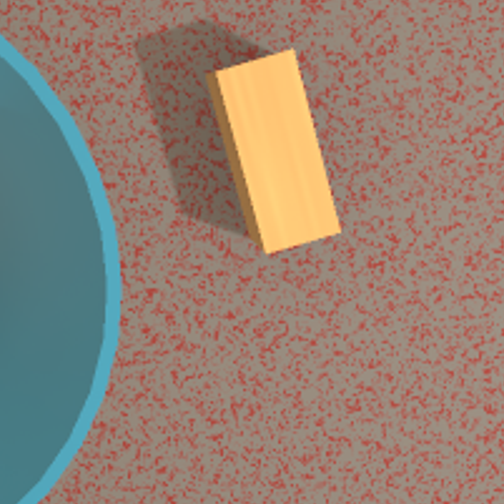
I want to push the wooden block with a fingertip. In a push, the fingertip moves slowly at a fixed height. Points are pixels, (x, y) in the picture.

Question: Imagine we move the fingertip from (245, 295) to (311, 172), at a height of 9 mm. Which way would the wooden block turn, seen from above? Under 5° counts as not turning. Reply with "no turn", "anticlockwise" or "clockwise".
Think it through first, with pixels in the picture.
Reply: In the picture, it goes mostly up.
The center of mass is at (270, 150).
The push's line passes right of the center of mass.
Pushing up, right of the center of mass, turns it counterclockwise.
Answer: anticlockwise
